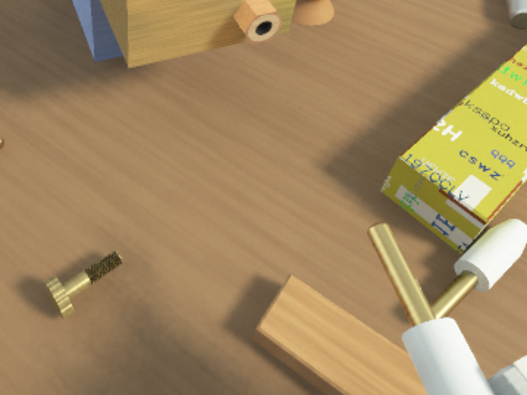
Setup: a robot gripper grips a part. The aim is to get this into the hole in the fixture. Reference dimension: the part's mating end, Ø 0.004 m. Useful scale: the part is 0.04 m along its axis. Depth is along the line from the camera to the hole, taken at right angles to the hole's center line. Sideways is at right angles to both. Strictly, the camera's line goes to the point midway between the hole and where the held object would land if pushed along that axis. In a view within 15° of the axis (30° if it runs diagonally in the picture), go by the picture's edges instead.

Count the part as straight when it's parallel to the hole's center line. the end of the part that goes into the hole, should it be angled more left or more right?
left
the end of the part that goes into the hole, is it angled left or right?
right
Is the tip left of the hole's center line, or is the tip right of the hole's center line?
Left
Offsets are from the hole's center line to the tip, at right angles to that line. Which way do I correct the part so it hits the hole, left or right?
right
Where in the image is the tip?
(376, 226)
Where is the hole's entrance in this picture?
(263, 28)
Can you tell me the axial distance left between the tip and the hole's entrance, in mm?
56 mm
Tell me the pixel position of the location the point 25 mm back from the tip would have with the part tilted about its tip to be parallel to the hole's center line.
(475, 371)
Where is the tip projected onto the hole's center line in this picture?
(401, 217)
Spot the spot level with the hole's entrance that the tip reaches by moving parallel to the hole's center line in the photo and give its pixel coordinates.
(244, 32)
